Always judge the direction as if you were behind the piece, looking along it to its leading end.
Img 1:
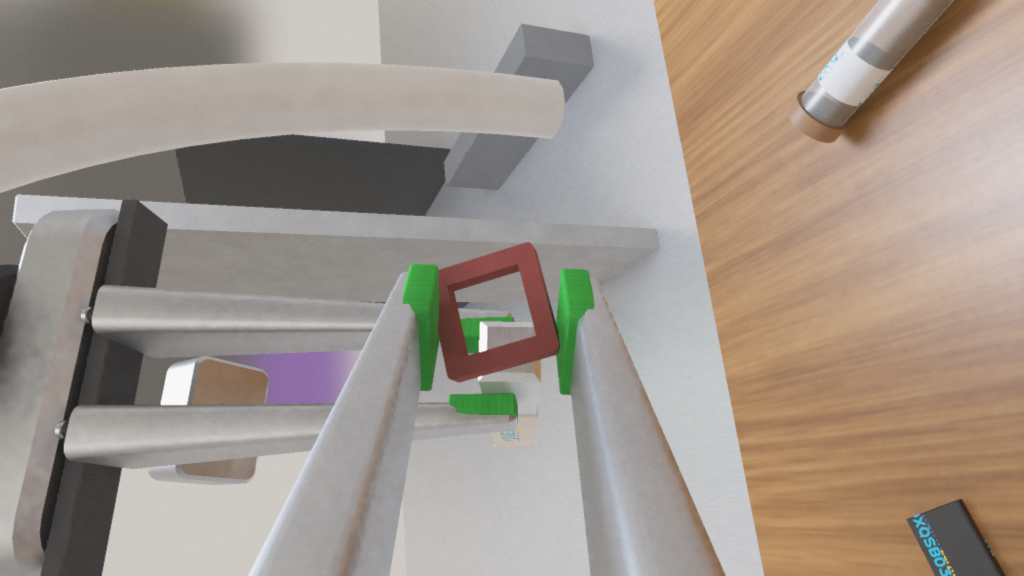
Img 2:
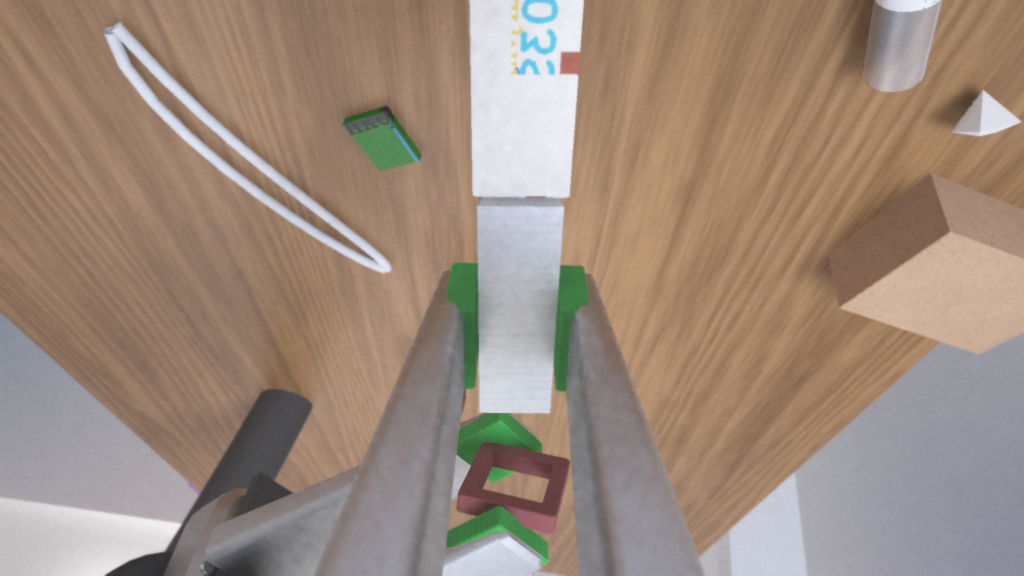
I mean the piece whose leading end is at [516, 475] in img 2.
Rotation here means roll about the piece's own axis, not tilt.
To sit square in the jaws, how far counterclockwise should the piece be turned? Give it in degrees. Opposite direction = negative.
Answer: -15.2
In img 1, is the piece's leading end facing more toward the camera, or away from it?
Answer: Away
